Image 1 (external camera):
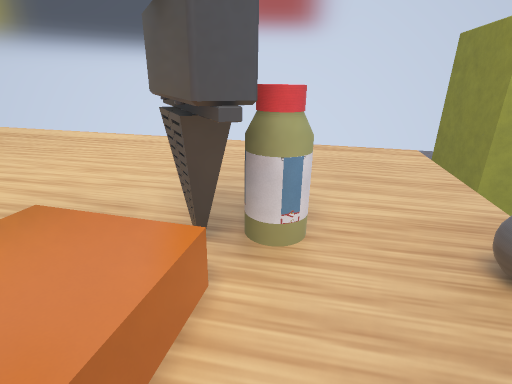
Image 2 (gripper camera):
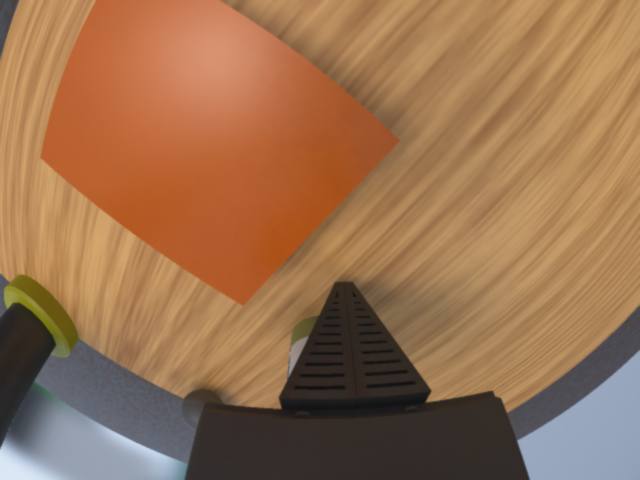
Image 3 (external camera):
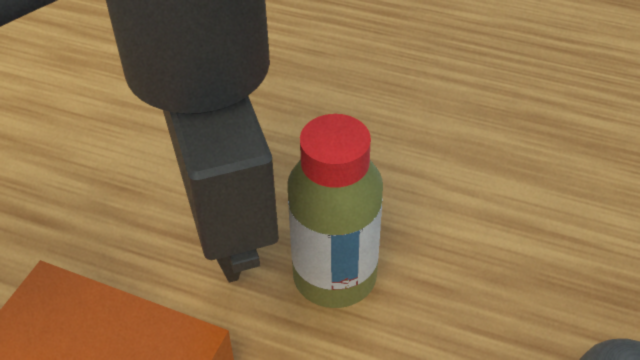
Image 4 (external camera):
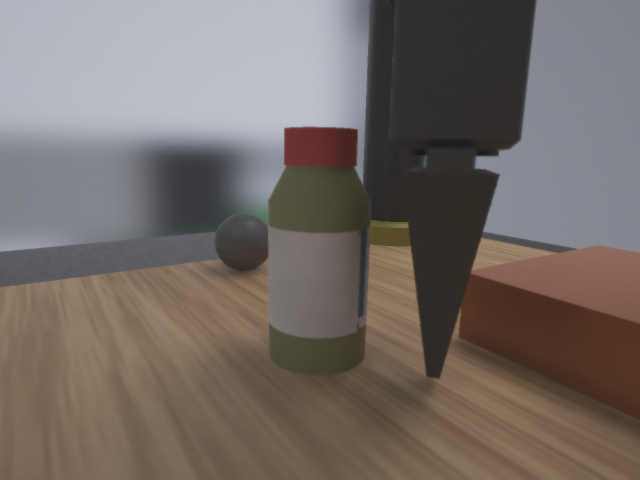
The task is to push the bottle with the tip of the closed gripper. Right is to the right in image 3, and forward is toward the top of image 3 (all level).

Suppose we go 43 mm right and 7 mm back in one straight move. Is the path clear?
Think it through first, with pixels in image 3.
Path of the gripper's tip: (231, 273) to (323, 284)
Height above the table: 5 mm to 5 mm
After 19 mm, a finger hits the bottle at (289, 195).
Answer: No
